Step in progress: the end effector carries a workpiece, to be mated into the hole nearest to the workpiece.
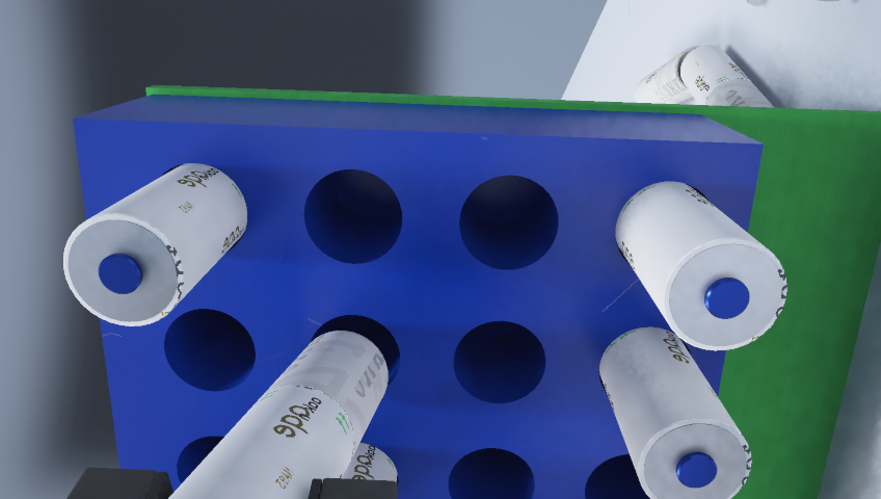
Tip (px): (344,373)
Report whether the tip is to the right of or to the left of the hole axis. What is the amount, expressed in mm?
1.0 mm left
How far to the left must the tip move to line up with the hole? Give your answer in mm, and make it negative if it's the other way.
-1.0
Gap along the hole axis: 4.4 mm
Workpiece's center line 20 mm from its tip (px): (315,415)
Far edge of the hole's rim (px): (342,395)
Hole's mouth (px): (354,356)
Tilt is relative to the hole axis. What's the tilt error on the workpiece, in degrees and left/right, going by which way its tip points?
8° right
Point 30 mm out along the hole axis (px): (329,440)
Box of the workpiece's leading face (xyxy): [300, 330, 388, 415]
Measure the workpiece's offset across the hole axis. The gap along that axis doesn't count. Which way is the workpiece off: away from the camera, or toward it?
away
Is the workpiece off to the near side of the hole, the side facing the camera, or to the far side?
far
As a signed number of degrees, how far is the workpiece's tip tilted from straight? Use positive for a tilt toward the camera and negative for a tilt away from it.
-5°
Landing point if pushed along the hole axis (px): (347,362)
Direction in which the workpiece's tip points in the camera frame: [0.12, -0.20, 0.97]
